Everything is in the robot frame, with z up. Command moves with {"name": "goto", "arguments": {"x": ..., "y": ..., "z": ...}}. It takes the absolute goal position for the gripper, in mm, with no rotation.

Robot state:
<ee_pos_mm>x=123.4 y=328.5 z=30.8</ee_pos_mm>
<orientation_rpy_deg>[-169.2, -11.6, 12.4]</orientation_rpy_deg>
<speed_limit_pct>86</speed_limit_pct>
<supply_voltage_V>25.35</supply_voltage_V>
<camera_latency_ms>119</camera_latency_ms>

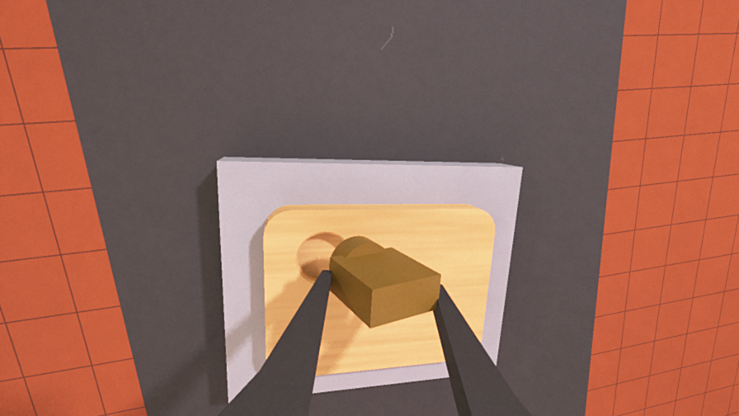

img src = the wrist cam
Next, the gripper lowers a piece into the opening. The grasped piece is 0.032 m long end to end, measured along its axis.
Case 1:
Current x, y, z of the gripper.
x=123.4 y=328.5 z=30.8
